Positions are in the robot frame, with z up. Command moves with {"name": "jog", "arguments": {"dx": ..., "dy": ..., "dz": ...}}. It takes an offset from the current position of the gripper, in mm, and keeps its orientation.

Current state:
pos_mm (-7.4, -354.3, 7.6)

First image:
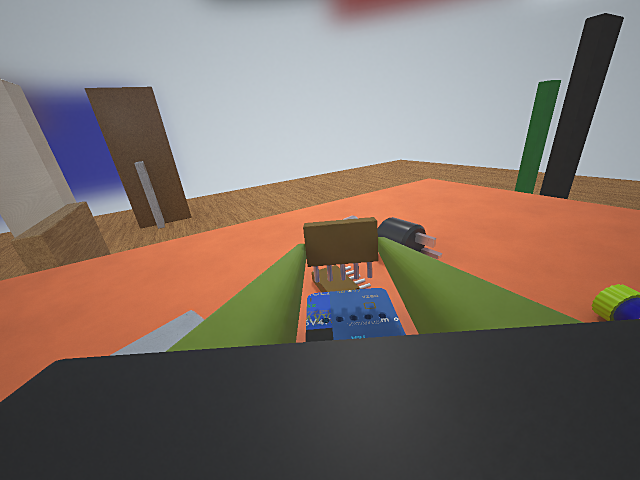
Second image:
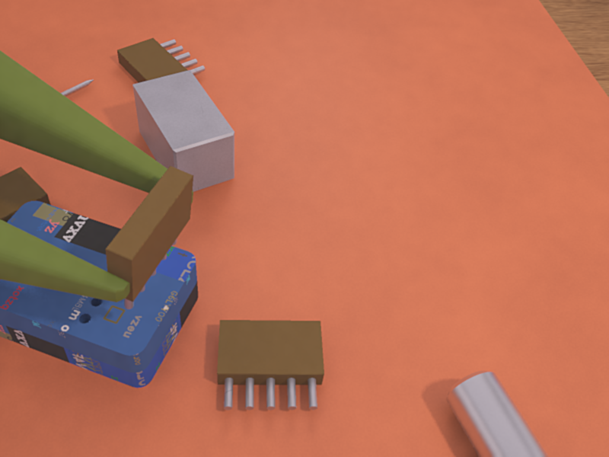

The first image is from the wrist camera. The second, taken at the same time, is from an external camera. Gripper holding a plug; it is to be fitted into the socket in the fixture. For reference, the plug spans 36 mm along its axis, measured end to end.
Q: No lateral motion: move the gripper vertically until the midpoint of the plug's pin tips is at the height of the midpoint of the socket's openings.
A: {"name": "jog", "arguments": {"dx": 0.0, "dy": 0.0, "dz": -13.8}}

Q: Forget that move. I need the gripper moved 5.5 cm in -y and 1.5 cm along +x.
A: {"name": "jog", "arguments": {"dx": 15.0, "dy": -55.0, "dz": 0.0}}
